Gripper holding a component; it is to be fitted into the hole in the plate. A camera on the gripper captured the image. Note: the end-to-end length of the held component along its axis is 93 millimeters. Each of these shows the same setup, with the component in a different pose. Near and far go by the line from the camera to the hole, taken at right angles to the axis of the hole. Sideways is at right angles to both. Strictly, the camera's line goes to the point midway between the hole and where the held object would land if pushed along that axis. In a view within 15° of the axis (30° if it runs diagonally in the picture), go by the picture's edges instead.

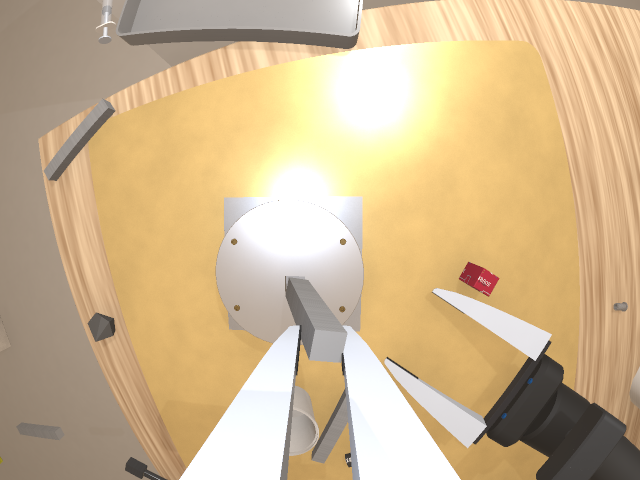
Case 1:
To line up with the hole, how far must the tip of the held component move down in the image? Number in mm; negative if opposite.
0.6

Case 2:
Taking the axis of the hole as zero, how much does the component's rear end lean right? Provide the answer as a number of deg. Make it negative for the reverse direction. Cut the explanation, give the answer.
11

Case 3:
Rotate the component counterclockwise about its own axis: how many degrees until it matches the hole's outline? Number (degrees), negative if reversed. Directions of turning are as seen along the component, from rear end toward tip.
11

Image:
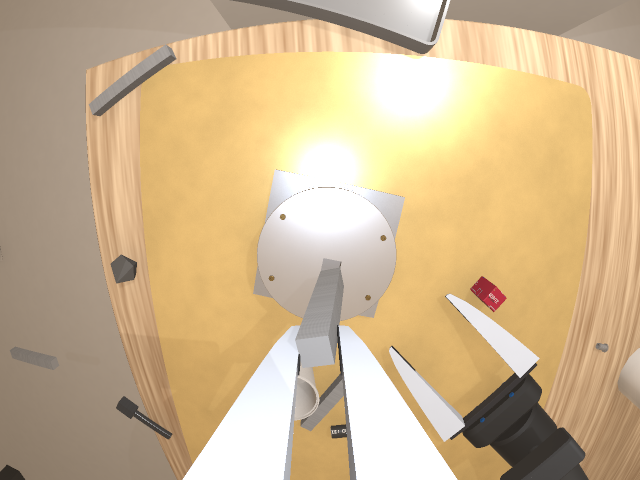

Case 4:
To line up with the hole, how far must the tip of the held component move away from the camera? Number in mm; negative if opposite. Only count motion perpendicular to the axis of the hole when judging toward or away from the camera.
1.2

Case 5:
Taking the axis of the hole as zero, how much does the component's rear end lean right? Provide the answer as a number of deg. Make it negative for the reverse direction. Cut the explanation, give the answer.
-5

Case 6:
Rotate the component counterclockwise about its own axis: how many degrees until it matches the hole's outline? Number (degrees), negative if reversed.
-24

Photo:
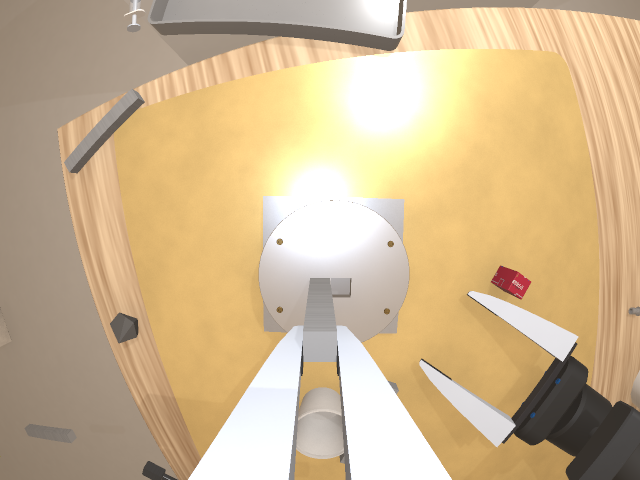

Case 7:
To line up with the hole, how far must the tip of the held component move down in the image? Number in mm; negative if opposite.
1.0

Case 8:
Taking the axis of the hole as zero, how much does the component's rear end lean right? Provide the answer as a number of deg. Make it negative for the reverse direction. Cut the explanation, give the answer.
0

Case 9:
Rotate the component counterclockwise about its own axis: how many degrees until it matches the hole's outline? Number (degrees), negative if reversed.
-1

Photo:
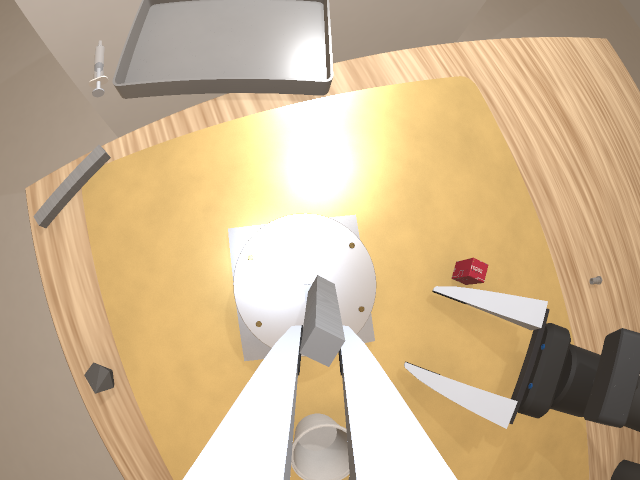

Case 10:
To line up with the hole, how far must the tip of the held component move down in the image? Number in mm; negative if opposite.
2.9

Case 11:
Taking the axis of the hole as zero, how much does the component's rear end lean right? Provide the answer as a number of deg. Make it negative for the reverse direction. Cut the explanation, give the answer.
-8

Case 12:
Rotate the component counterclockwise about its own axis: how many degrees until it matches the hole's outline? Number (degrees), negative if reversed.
35

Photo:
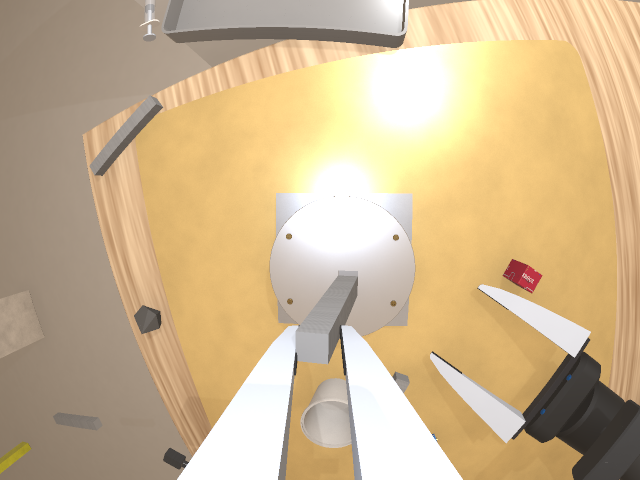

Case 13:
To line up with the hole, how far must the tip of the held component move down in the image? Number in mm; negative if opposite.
0.0

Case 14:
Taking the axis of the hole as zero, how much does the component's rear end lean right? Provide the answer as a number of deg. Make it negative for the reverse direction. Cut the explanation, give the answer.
-7

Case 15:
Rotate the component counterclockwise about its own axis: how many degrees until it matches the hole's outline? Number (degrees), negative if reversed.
0

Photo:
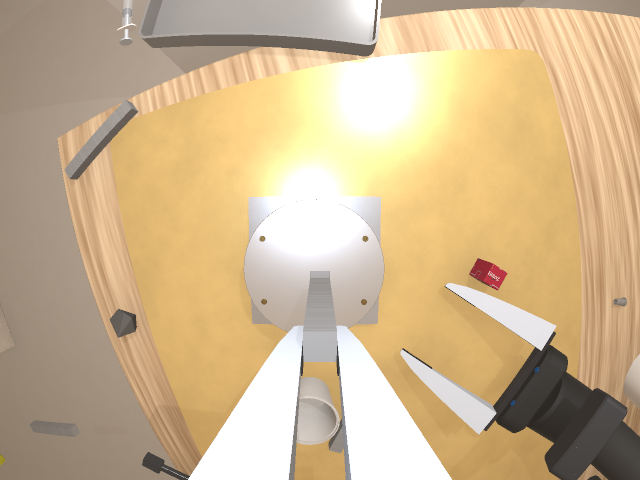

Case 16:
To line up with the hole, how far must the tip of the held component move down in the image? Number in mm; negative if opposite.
0.0

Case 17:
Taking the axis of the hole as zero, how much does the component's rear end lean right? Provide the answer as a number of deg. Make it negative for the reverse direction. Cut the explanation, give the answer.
0

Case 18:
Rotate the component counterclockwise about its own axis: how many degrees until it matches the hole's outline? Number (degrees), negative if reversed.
0

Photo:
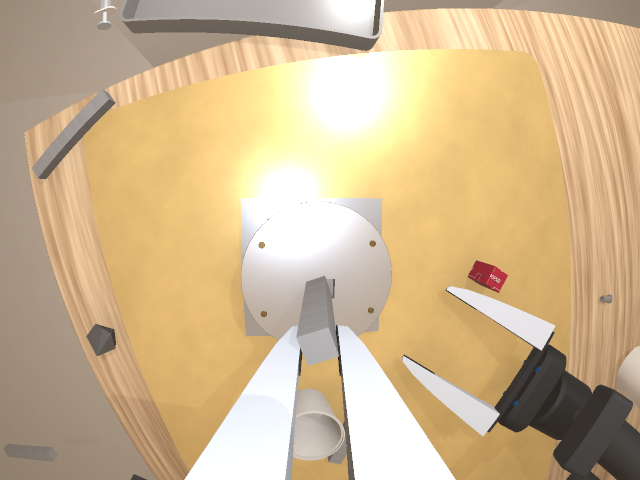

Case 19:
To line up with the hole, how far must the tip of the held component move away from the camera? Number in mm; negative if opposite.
3.5

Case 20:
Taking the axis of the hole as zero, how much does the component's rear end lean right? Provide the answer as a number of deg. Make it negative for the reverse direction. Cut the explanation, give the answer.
-6

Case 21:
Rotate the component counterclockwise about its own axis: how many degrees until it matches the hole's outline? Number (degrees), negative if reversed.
-19

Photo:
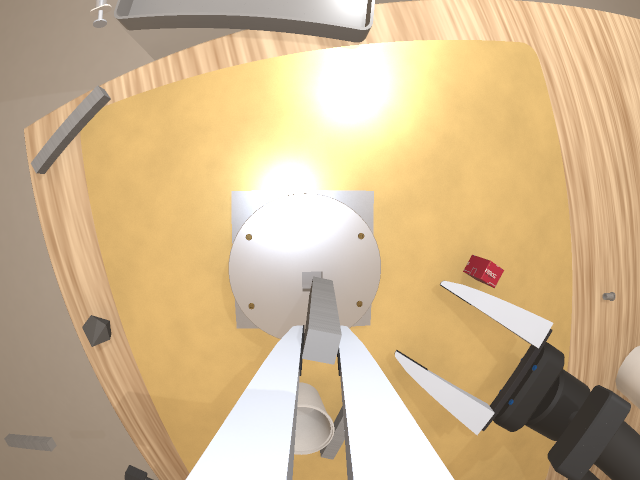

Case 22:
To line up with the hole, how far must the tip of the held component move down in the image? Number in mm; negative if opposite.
-3.2

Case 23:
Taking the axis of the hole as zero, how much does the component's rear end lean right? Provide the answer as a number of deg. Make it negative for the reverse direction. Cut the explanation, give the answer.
-5

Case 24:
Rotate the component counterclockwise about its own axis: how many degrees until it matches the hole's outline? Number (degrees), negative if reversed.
12
